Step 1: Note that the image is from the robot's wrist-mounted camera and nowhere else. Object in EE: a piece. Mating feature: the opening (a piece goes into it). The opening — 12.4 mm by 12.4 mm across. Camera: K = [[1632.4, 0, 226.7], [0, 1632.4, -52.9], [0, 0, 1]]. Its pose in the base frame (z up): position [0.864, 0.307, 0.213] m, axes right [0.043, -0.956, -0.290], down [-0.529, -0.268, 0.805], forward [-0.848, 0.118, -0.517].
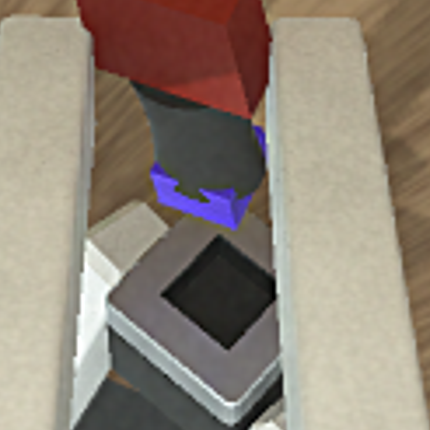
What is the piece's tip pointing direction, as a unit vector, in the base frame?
[-0.98, -0.18, 0.04]
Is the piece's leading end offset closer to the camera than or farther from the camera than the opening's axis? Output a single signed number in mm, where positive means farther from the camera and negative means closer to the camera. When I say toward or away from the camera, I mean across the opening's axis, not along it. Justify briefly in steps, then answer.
Tip at (216, 183), opening at (223, 291)
Gap along the axis ≈ 19.2 mm
Pushed straight in, it lands at (213, 246)
Its miss has a component of 43.6 px farther from the camera
Scale that way ≈ 6.38 px/mm
Offset = 43.6 / 6.38 = 6.8 mm
So: 6.8
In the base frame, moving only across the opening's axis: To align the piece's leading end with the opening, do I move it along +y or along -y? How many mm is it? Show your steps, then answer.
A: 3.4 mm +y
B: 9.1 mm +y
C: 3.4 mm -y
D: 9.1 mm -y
Move right ≈ 1.8 mm, along [0.02, -0.97, -0.25]
Move farther from the camera ≈ -6.8 mm, along [-0.08, 0.25, -0.97]
y: 1.8 × -0.97 + -6.8 × 0.25 = -3.4 mm
So: C
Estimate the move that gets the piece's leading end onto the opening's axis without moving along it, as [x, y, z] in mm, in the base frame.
[0.6, -3.4, 6.2]
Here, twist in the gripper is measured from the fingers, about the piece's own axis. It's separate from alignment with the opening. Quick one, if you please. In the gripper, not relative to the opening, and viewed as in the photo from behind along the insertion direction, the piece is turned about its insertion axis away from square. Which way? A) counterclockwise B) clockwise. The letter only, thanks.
B
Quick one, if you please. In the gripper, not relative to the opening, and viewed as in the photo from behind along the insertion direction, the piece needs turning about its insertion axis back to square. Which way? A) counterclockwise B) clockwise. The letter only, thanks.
A
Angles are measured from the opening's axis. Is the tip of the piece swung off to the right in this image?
Yes.
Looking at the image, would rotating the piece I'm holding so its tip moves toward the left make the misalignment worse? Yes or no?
No
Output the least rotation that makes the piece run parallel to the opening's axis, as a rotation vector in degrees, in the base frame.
[-1, 2, -8]
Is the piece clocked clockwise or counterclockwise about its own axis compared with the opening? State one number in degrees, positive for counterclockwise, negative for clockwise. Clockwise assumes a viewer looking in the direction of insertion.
16
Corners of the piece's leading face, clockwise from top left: (197, 138), (268, 162), (235, 229), (163, 203)
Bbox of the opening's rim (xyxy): [162, 235, 284, 348]
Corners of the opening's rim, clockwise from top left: (219, 235), (284, 287), (228, 348), (162, 294)
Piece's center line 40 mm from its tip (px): (172, 17)
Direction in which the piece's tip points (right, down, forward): [0.12, 0.60, 0.79]
